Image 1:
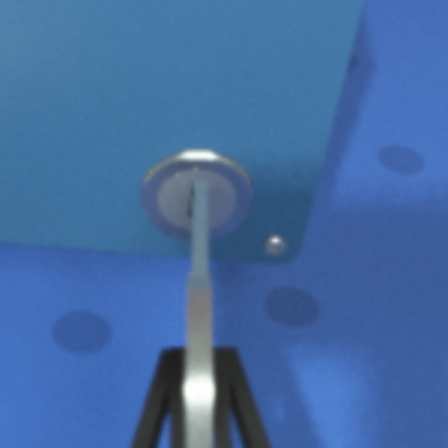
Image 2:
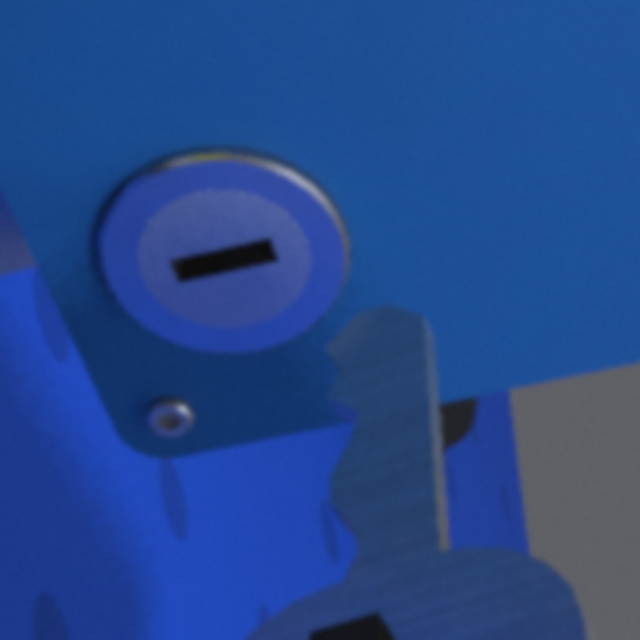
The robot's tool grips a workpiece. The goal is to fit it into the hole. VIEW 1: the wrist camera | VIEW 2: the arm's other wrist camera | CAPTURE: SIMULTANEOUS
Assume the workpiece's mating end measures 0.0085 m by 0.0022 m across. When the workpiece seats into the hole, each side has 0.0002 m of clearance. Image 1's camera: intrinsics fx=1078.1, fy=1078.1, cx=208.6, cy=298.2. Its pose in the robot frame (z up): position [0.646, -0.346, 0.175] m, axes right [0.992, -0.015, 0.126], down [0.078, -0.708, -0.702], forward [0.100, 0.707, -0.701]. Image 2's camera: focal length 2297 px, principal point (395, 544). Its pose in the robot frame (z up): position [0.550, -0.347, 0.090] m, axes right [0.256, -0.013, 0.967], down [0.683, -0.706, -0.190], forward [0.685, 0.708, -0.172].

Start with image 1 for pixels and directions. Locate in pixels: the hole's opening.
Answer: (197, 200)

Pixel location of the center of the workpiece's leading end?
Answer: (200, 189)

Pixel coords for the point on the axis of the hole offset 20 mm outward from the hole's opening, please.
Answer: (197, 275)

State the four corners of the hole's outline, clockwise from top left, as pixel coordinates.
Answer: (192, 181), (207, 182), (201, 219), (187, 218)

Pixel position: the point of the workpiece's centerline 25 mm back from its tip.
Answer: (200, 291)

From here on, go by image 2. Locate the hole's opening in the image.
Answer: (224, 260)

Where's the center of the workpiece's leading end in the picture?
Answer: (376, 319)

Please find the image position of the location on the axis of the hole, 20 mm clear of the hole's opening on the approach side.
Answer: (213, 419)

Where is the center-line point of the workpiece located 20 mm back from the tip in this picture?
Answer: (384, 490)

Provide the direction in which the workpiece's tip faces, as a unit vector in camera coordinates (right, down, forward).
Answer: [-0.03, -0.69, 0.72]

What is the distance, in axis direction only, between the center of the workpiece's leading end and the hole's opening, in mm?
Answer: 13

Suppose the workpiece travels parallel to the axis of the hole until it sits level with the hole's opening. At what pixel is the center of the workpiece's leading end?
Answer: (375, 215)

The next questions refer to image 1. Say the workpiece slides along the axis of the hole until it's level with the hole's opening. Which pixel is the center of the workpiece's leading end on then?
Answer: (199, 141)

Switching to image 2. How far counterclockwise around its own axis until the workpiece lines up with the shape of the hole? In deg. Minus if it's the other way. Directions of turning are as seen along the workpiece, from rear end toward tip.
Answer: -7

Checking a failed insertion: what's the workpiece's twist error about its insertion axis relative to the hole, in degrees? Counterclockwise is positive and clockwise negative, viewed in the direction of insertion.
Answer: 7°

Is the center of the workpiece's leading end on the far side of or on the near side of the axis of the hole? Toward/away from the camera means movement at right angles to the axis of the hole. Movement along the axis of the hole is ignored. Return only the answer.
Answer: Near side

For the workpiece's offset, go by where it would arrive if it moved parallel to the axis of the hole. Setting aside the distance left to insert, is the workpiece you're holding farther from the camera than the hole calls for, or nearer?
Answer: Nearer

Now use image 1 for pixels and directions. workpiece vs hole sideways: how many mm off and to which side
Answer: 1 mm, right
